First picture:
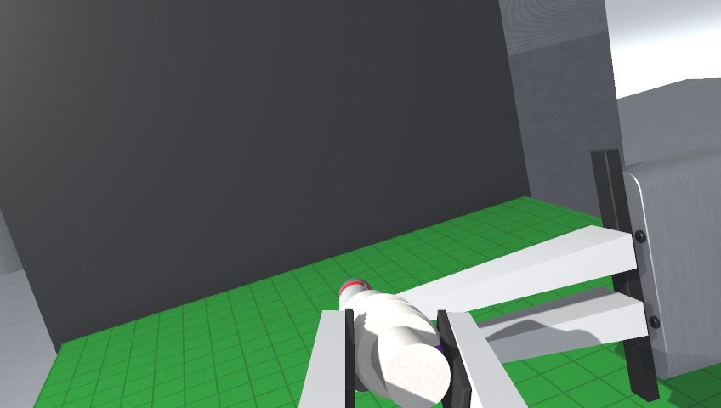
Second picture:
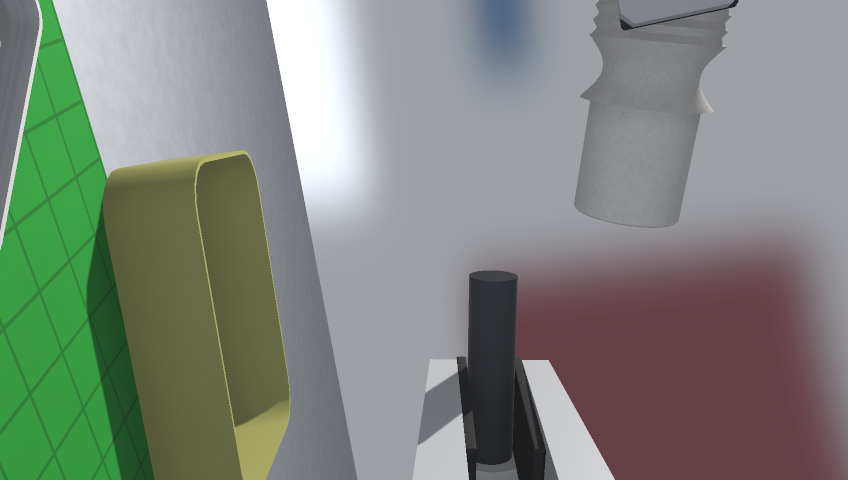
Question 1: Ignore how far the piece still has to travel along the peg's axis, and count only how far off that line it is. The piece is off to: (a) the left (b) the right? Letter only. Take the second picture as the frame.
b
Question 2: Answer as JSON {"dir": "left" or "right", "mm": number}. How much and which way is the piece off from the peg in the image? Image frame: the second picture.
{"dir": "right", "mm": 23.5}
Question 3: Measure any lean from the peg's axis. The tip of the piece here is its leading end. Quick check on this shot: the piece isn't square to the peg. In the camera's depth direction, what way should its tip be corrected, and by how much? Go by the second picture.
Toward the camera, 7.0°
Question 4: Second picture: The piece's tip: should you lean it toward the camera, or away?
toward
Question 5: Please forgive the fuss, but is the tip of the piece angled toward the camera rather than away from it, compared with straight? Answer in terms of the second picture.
No
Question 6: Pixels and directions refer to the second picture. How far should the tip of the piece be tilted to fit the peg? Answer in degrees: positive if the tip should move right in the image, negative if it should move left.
+6.0°
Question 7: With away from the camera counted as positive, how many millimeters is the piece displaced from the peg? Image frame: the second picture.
-2.6 mm
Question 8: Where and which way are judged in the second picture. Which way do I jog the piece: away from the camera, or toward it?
away
